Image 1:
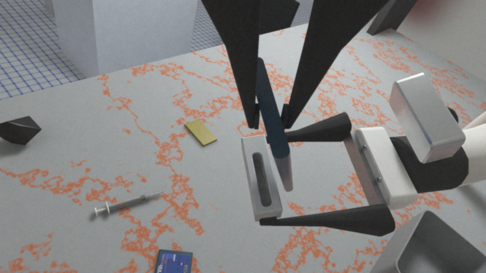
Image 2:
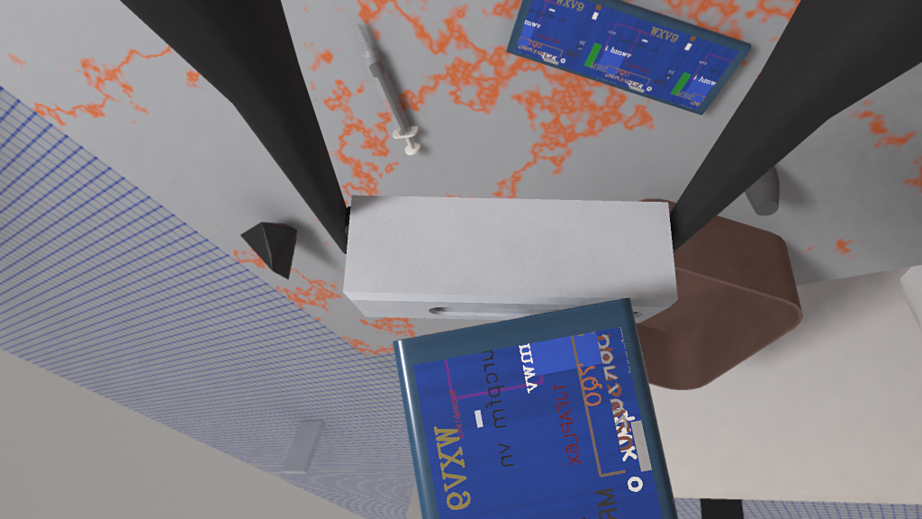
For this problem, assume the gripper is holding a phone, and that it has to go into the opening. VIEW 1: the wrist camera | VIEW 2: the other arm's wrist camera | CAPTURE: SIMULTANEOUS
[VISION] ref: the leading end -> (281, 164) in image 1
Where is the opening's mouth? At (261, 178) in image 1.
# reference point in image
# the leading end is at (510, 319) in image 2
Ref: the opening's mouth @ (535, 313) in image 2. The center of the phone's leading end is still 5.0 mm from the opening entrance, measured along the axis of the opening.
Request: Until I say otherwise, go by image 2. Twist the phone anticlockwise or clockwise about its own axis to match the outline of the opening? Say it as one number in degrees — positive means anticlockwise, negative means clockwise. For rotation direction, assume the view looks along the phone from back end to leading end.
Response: -2.4
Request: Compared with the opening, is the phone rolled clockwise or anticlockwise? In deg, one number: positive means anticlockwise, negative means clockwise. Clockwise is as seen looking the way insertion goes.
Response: 2.4
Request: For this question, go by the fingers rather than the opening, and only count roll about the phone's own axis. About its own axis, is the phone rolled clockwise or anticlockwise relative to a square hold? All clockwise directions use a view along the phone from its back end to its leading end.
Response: anticlockwise
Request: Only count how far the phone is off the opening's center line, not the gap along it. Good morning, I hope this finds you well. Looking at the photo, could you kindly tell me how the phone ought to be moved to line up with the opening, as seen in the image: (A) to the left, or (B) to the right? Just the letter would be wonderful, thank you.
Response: B
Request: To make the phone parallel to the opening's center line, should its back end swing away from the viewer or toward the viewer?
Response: toward
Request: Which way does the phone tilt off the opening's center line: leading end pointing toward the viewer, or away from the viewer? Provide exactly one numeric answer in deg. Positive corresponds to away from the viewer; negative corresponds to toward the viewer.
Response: -11.9
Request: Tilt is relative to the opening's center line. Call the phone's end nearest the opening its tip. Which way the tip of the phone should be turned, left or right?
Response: It should be turned to the right.
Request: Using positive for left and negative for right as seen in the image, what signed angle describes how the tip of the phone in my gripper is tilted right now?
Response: 10.4°
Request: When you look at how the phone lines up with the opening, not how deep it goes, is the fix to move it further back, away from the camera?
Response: Yes
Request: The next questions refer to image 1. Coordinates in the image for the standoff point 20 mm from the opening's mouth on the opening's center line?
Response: (262, 168)
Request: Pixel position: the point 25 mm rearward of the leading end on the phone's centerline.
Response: (280, 157)
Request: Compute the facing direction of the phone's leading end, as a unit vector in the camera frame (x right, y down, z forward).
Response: [0.18, 0.29, 0.94]
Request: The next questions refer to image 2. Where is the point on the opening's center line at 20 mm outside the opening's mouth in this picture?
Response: (536, 402)
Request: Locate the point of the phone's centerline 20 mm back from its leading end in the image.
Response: (530, 422)
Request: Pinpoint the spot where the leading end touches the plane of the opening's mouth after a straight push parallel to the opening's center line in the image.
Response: (510, 294)
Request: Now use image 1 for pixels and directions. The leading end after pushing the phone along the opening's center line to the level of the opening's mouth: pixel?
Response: (281, 166)
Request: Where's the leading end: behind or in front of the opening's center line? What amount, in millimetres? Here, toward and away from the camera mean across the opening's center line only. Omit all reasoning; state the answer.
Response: 13 mm behind
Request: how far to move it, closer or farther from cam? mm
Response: closer, 13 mm
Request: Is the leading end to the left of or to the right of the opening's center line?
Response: right
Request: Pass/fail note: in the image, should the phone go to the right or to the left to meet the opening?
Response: To the left
